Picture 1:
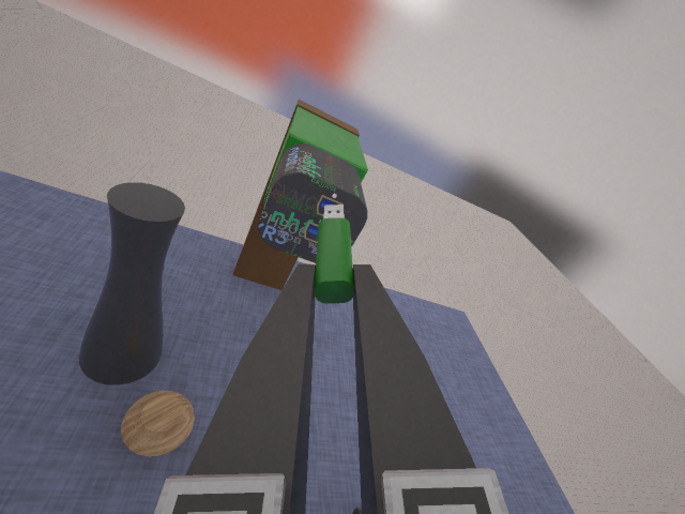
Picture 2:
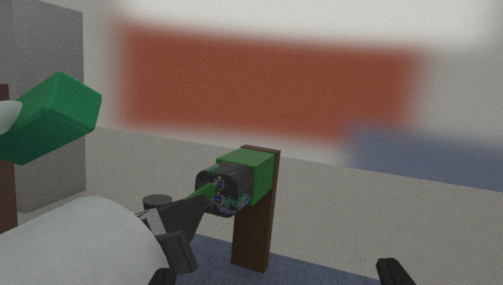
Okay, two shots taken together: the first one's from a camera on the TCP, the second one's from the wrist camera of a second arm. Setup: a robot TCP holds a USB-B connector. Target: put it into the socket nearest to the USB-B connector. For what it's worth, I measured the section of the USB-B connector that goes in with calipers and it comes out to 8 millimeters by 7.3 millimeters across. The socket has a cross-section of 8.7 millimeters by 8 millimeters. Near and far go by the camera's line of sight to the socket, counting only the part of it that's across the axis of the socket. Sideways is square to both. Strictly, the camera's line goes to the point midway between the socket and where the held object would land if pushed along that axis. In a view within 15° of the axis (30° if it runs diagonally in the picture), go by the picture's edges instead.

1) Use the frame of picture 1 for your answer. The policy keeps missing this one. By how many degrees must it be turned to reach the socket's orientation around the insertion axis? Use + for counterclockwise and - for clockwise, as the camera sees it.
-29°
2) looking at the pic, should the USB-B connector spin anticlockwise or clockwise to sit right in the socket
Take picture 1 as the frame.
clockwise
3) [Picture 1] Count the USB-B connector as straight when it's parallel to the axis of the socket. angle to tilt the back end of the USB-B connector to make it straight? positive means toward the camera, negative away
+4°
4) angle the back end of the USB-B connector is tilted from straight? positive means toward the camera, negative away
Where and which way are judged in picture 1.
-4°
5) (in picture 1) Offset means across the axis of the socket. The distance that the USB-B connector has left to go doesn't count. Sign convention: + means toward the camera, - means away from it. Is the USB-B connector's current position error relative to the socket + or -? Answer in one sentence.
The error is +.
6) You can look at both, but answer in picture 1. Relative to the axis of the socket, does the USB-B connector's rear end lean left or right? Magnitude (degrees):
Left, 2°
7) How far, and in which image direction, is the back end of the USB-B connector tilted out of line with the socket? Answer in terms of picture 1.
2° to the left
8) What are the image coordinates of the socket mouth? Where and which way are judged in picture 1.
(328, 208)
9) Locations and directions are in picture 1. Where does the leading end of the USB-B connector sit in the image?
(334, 212)
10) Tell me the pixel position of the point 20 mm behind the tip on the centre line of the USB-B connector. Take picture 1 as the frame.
(334, 240)
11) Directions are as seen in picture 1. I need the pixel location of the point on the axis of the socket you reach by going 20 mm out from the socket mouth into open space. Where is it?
(328, 231)
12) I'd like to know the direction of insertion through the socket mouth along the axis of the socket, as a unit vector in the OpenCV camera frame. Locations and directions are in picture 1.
[-0.06, -0.58, 0.81]
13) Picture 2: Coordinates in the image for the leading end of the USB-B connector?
(216, 184)
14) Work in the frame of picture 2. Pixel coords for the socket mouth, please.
(219, 184)
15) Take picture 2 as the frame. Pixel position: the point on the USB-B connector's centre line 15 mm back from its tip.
(208, 190)
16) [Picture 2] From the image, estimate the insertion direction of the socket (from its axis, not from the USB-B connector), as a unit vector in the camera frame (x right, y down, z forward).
[0.37, -0.16, 0.92]
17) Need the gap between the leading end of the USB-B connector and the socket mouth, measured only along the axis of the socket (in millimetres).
8.5 mm
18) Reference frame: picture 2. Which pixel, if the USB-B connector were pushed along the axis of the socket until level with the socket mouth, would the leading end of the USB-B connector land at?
(220, 181)
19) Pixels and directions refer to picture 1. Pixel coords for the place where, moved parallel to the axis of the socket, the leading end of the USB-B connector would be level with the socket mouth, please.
(333, 203)
